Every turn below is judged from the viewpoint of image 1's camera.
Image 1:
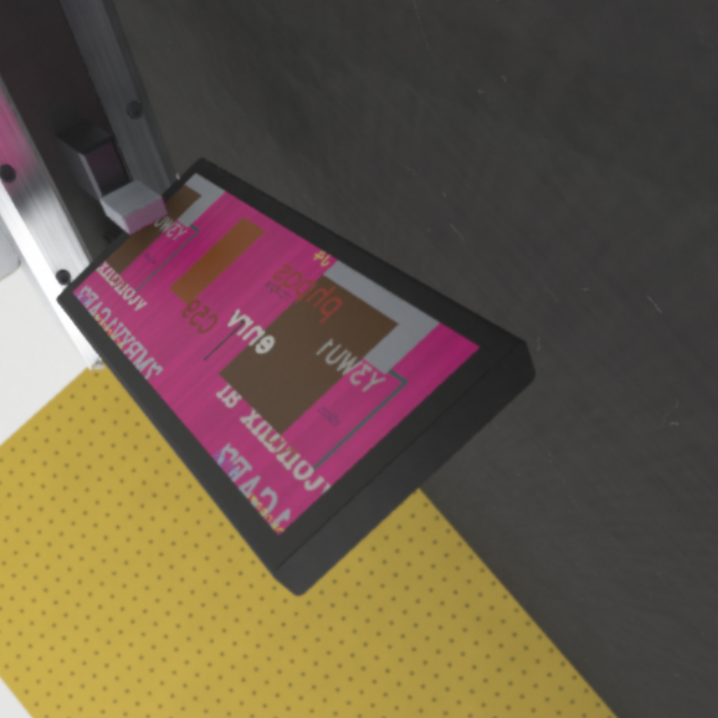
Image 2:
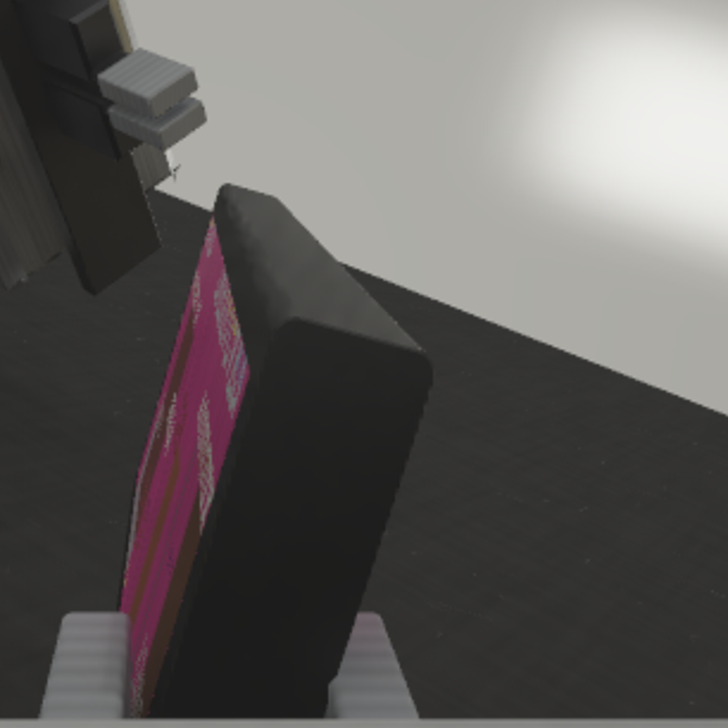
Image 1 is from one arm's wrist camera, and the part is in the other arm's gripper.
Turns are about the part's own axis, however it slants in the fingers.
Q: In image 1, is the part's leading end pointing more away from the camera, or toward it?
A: Toward
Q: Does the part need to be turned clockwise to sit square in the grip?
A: Yes
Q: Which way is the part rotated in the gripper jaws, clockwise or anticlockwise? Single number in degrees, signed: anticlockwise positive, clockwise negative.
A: 16
